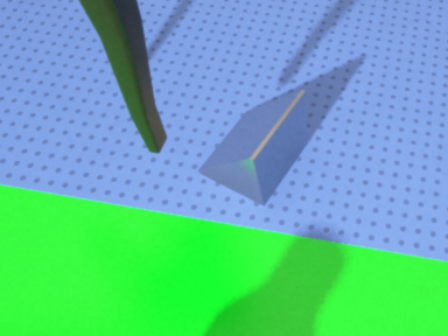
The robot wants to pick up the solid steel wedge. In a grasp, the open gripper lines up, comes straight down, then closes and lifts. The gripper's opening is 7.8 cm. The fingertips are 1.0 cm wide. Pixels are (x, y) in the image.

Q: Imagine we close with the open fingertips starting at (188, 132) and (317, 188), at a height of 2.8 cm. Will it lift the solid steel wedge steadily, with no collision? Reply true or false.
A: false
